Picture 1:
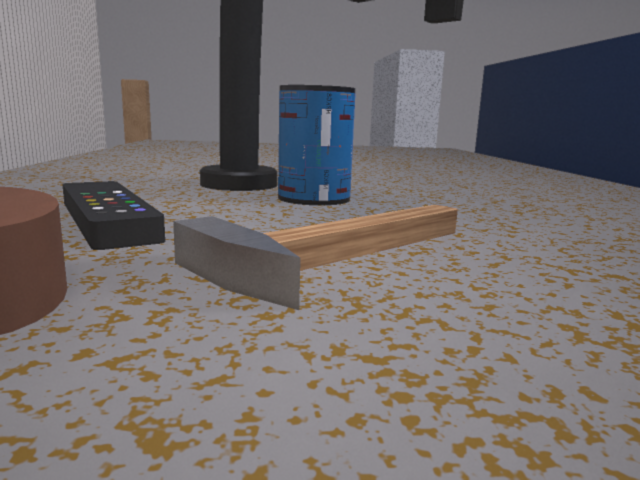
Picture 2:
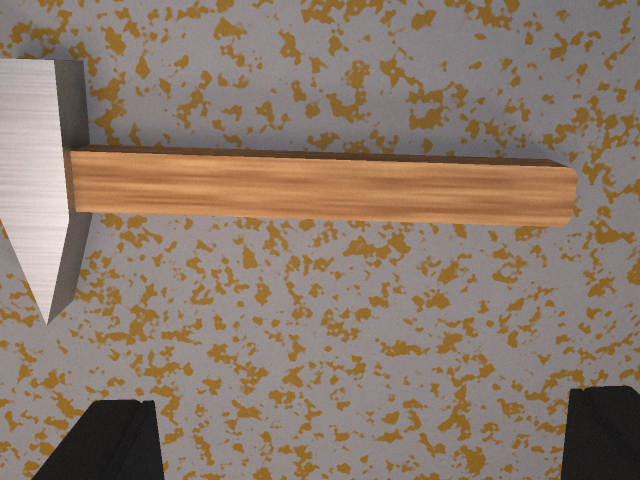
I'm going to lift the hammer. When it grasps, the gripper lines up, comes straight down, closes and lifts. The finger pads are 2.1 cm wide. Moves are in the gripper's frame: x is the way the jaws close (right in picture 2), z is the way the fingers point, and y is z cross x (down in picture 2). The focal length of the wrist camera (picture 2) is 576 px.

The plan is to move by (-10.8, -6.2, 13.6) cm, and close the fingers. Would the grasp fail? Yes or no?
No
